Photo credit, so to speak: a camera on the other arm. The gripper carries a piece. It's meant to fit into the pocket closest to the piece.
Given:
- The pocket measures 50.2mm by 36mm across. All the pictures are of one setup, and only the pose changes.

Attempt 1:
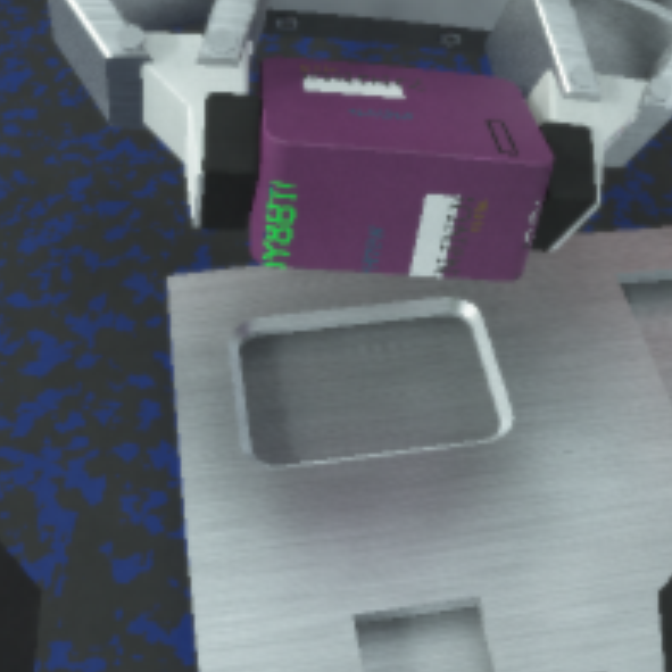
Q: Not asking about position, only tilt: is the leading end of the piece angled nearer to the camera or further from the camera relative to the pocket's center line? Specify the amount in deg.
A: Nearer, 10 deg

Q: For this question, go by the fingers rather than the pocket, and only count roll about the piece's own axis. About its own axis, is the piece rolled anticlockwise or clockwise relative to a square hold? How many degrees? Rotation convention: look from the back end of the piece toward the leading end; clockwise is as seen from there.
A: 0 deg

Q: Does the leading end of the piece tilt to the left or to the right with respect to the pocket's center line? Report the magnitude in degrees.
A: Left, 7 deg

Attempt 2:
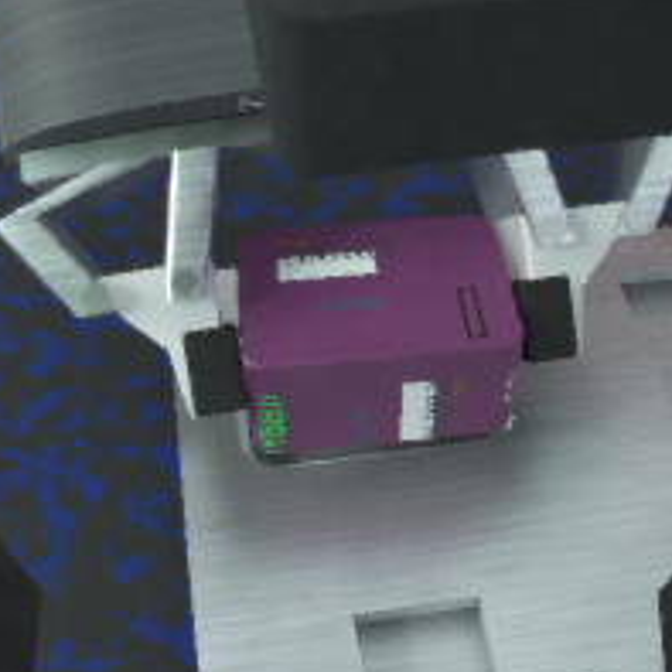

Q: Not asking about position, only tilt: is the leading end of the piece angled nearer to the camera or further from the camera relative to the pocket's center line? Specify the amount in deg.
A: 0 deg

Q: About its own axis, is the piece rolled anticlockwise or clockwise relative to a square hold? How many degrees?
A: Clockwise, 5 deg

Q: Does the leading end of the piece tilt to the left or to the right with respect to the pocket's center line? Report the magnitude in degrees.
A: Right, 1 deg

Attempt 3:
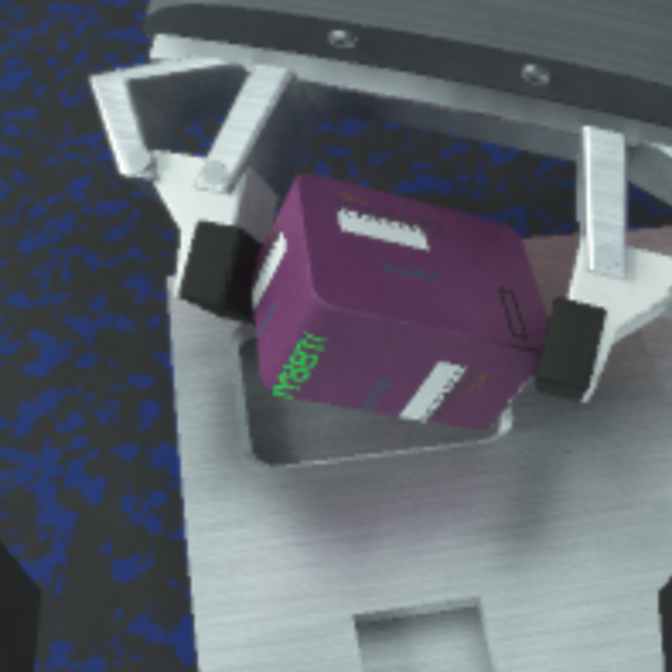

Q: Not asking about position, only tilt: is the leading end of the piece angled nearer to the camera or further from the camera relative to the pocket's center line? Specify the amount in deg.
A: Nearer, 2 deg

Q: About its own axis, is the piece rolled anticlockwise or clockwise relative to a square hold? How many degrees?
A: Anticlockwise, 26 deg

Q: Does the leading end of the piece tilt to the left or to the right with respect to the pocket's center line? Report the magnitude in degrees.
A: Left, 23 deg

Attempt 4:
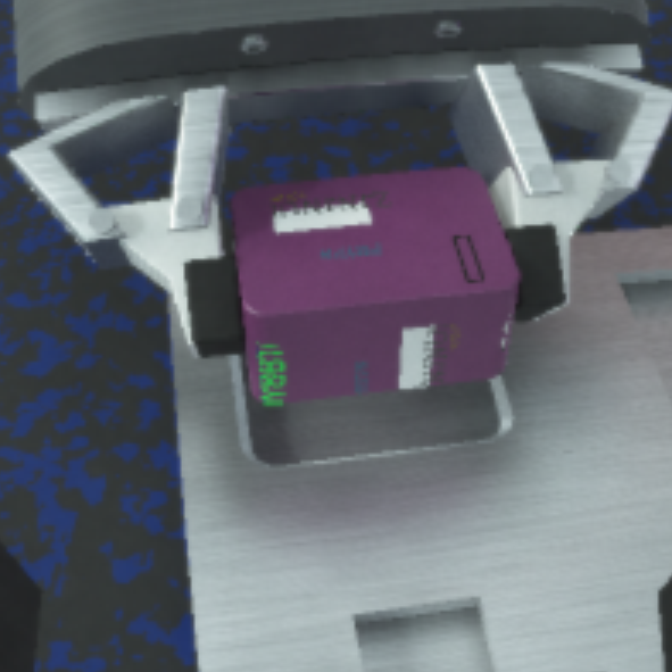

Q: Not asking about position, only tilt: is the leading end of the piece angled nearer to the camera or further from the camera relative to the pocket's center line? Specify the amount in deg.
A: 0 deg

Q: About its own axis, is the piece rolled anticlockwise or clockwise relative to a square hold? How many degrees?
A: 0 deg

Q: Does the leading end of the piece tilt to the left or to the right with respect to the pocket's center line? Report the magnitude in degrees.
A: 0 deg

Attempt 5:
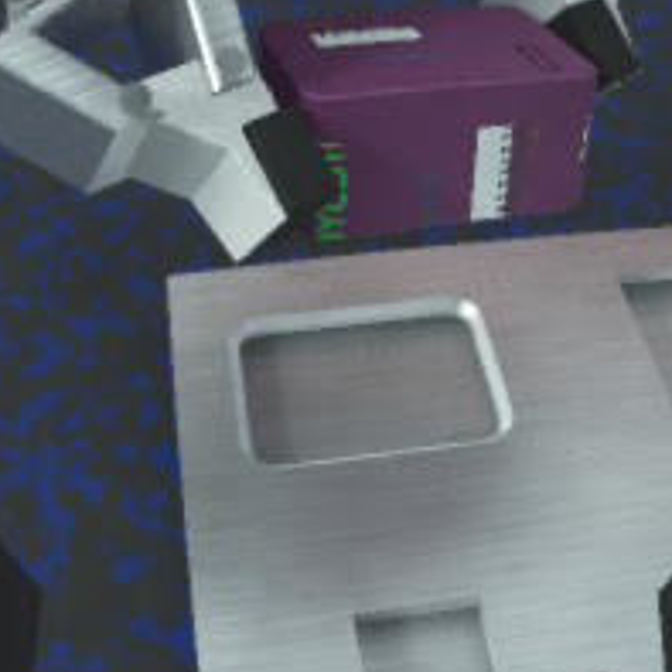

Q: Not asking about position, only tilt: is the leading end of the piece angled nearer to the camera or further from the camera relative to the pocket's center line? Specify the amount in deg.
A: Nearer, 11 deg

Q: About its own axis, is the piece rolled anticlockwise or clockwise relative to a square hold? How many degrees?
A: Clockwise, 19 deg

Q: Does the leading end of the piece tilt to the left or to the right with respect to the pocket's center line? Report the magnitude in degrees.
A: 0 deg

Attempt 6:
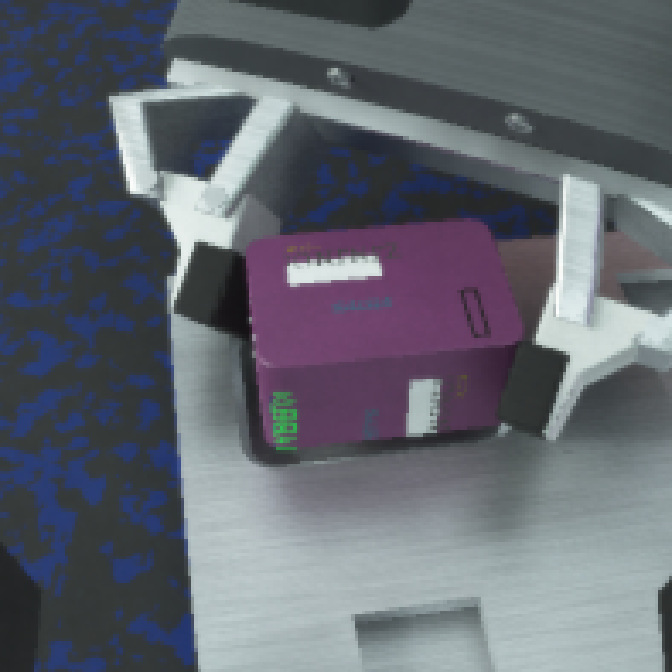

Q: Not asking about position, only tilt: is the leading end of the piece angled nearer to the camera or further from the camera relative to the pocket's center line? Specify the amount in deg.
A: 0 deg

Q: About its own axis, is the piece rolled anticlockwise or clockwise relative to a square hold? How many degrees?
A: Anticlockwise, 31 deg

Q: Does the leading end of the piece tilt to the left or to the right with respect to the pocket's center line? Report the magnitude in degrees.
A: 0 deg
